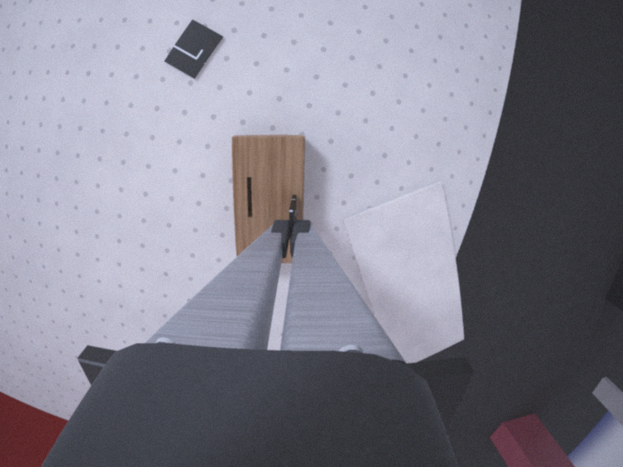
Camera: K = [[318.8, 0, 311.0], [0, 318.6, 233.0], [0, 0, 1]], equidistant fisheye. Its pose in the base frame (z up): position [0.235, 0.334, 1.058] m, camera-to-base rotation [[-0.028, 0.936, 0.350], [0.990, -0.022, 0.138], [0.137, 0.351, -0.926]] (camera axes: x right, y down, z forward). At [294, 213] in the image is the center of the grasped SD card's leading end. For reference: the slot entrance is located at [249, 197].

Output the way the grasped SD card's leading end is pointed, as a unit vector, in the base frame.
[-0.01, 0.14, -0.99]
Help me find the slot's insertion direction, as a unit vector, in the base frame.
[0.00, 0.00, -1.00]
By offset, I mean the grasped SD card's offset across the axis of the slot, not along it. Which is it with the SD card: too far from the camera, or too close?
Too far from the camera, 12 mm.
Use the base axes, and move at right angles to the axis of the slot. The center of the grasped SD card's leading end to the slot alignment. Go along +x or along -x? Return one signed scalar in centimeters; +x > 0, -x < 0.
-1.0
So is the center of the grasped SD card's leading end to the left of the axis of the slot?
no
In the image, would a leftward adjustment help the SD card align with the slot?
Yes
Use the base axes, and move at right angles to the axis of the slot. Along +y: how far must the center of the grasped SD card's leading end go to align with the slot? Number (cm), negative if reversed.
-2.7
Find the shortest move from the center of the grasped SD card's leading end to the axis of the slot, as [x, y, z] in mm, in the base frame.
[-10.5, -26.9, 0.0]
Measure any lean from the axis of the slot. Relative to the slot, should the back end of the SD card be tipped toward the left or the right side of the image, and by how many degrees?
Toward the right side, 8 degrees
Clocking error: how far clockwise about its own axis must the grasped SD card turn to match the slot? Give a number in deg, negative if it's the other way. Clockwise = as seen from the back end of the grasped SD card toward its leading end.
+2
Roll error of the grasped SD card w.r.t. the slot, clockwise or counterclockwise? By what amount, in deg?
2° counterclockwise
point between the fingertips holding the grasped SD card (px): [292, 227]
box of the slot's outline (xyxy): [246, 176, 252, 217]
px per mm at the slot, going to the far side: 1.6
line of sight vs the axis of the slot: 14°
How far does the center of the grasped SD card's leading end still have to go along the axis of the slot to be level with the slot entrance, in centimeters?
Can't tell exactly from nearly end-on: about 0 to 0.9 cm. A side view would settle it.
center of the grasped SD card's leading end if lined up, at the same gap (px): [249, 197]
